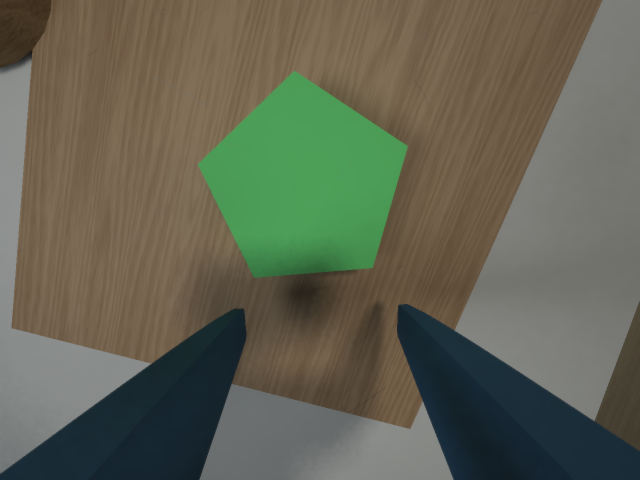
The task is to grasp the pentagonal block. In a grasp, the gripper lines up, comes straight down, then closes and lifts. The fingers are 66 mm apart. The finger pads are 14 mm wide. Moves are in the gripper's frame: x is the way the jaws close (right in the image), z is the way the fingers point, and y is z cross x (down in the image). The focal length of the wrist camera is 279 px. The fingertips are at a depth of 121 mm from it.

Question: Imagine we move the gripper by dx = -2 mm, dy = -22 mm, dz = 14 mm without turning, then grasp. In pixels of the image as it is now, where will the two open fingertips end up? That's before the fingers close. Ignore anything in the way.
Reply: (245, 264) and (386, 261)

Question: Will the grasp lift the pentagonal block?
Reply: Yes.
